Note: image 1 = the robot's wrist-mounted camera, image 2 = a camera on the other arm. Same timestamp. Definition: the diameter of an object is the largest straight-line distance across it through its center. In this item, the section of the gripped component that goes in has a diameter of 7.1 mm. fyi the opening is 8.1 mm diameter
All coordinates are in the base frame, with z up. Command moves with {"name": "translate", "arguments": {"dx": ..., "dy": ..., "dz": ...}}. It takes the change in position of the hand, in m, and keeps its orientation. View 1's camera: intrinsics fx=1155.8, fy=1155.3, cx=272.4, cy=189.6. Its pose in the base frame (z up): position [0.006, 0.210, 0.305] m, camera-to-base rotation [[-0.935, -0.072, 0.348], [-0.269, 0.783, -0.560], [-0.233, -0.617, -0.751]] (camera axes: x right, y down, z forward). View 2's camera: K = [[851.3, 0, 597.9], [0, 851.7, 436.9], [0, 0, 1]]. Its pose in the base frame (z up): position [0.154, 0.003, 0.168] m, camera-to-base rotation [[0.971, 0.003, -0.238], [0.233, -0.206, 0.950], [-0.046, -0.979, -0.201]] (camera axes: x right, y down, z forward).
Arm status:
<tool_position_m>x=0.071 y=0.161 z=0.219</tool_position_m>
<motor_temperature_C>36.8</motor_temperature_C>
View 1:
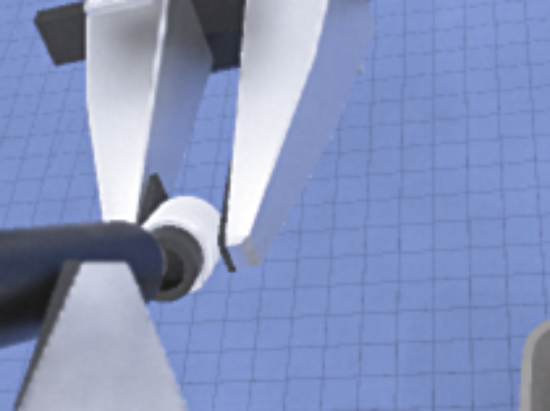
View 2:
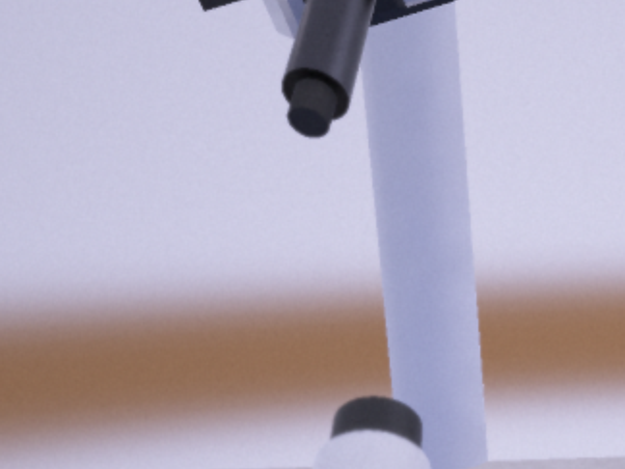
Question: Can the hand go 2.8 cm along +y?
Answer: {"name": "translate", "arguments": {"dx": 0.000, "dy": 0.028, "dz": 0.000}}
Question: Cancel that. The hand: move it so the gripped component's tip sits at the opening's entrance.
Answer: {"name": "translate", "arguments": {"dx": 0.023, "dy": -0.028, "dz": -0.046}}
